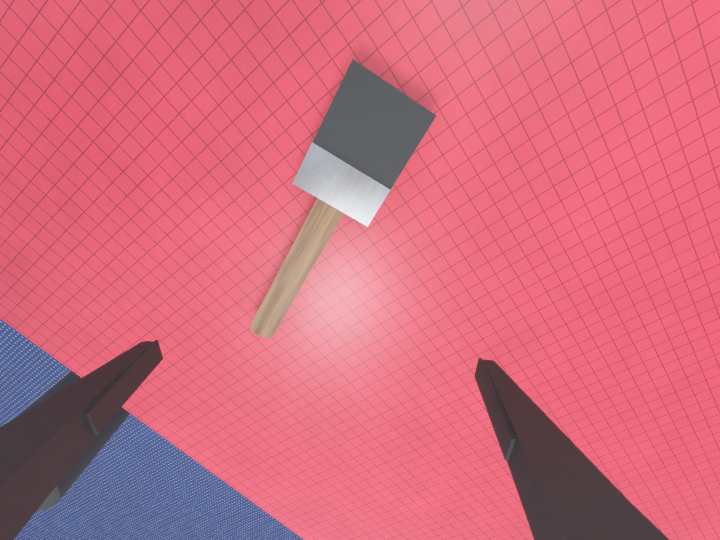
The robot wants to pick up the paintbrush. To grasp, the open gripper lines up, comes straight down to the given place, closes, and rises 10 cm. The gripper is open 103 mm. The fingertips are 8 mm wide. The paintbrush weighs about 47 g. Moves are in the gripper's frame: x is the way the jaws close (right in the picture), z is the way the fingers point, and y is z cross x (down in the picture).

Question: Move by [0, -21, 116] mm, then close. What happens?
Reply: It's held firmly, and lifts cleanly.
